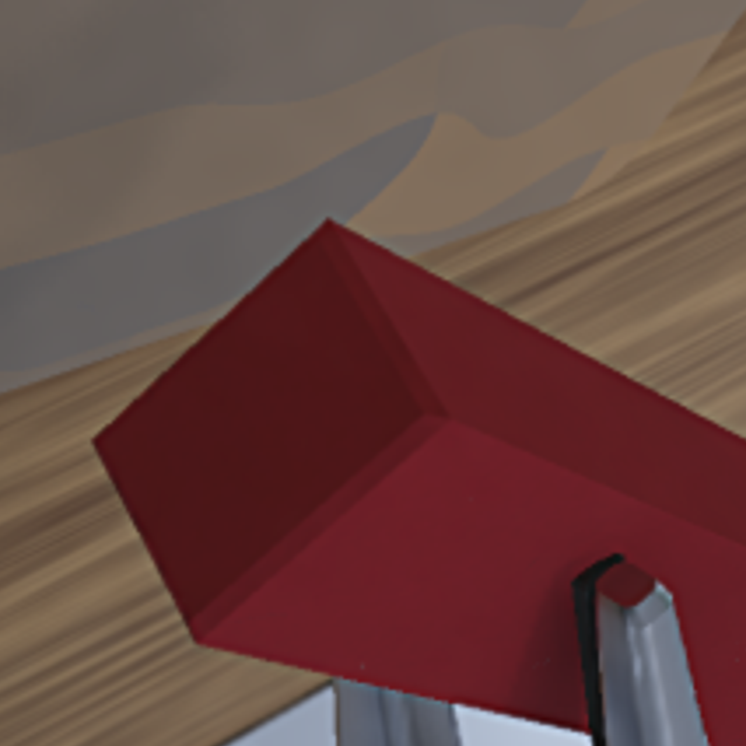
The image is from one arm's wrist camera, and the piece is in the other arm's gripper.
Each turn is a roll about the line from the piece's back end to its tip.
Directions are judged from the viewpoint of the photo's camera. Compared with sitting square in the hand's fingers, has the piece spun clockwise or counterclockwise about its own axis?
clockwise
